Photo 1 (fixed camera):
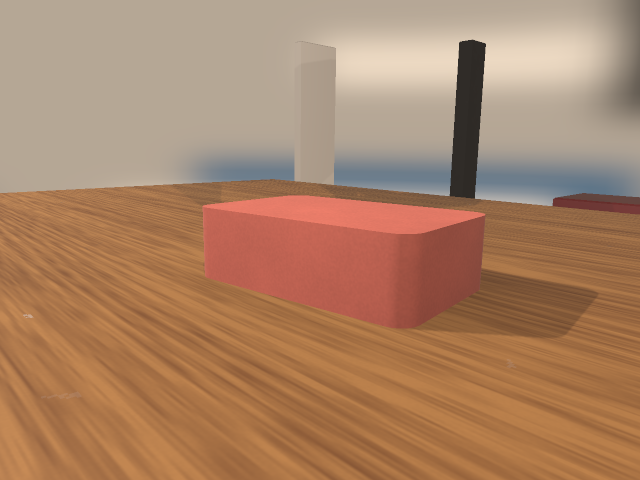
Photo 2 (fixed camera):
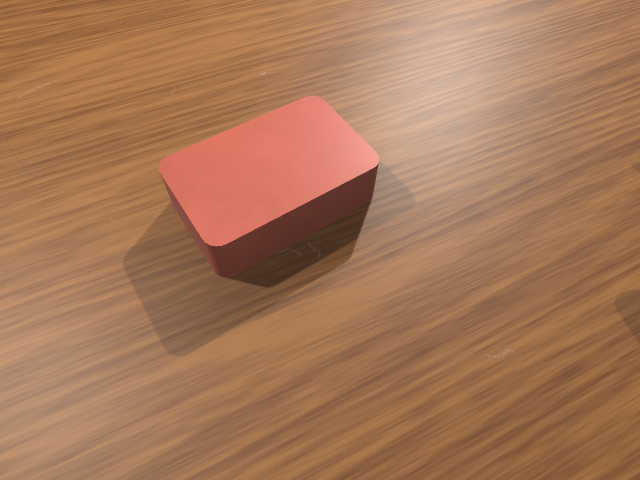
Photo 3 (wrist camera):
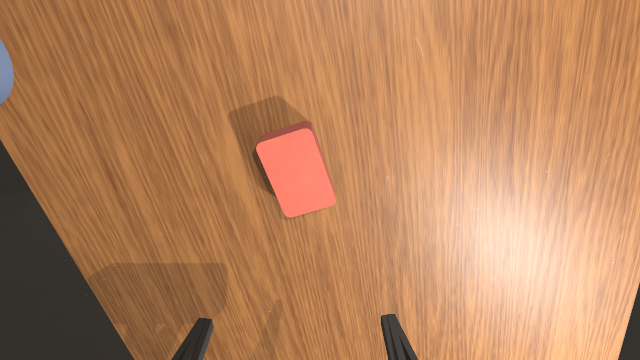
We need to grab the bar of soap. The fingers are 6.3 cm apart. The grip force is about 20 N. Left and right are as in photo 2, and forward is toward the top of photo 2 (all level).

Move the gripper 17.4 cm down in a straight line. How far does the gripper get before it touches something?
All the way
